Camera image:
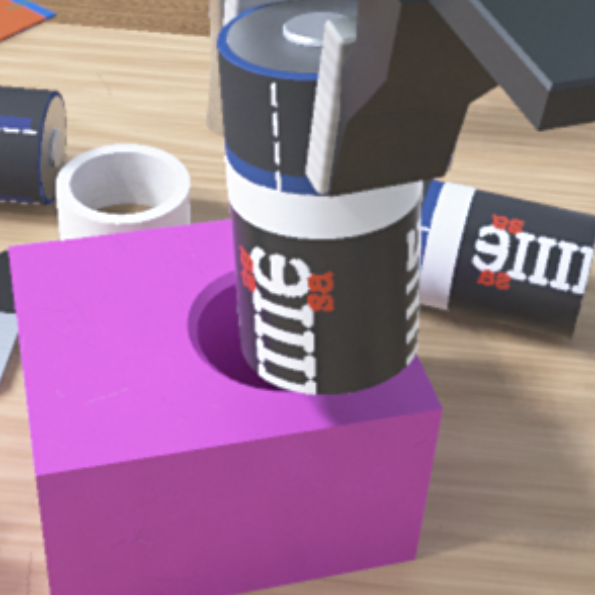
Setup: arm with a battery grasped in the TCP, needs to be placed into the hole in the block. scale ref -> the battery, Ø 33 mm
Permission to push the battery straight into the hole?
Not yet. Swing the battery's back end 5° right and 6° towards the camera, pivoting on its tip. Move the battery 9.7 mm left and 18.9 mm away from the camera. Then slide it straight in.
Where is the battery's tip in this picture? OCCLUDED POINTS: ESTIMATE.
(329, 338)
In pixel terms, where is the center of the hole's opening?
(281, 323)
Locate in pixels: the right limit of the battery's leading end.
(418, 338)
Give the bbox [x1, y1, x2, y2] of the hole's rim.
[197, 269, 364, 384]
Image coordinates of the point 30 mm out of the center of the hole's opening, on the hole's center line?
(287, 208)
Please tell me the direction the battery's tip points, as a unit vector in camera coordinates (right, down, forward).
[0.04, 0.85, 0.53]
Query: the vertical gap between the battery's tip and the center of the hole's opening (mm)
14.9
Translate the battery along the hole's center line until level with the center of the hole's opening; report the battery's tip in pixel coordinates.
(324, 394)
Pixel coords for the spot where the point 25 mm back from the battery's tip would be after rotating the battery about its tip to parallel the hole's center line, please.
(339, 233)
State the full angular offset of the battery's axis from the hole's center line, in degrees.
8
